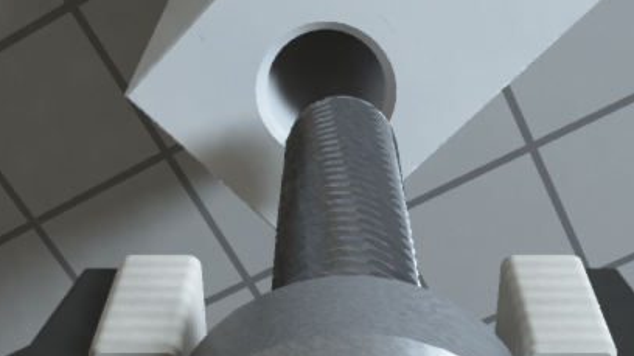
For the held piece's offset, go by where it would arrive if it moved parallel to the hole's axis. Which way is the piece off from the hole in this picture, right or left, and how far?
Right, 2 mm
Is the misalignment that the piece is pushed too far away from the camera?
Yes
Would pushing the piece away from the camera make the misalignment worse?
Yes
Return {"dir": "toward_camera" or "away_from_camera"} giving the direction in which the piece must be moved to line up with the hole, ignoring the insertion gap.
{"dir": "toward_camera"}
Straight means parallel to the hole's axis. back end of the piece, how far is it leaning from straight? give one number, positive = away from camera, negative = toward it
-3°
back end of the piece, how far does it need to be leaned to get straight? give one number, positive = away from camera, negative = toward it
+3°
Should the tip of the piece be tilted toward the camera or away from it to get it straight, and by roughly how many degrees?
Toward the camera, 3°
